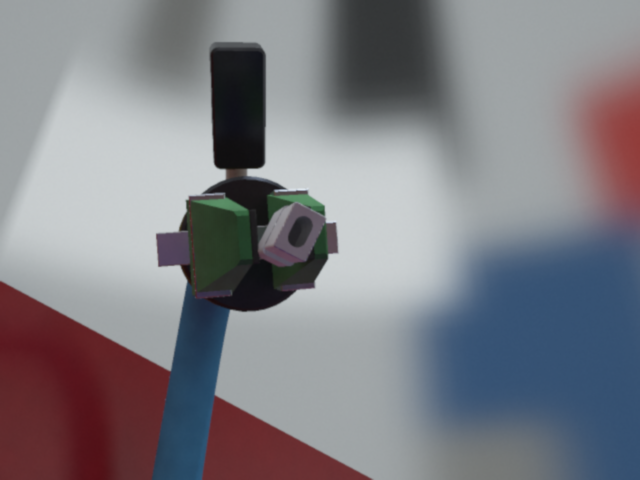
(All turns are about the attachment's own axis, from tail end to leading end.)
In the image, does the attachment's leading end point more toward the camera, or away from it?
toward

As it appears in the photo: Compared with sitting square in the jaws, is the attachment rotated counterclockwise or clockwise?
clockwise

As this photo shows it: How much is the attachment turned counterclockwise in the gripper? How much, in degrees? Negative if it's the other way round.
-31.1
